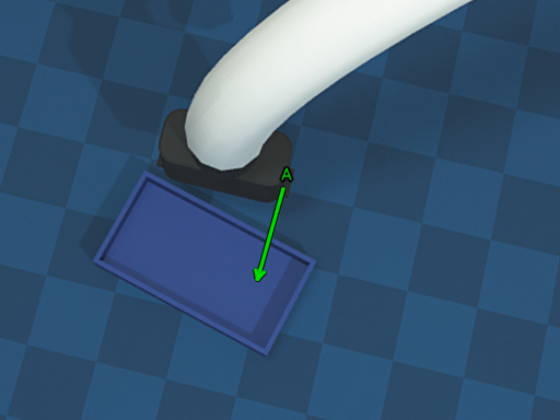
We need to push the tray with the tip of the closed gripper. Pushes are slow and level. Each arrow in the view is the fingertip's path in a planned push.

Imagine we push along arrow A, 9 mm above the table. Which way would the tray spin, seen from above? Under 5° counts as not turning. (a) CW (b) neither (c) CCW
a
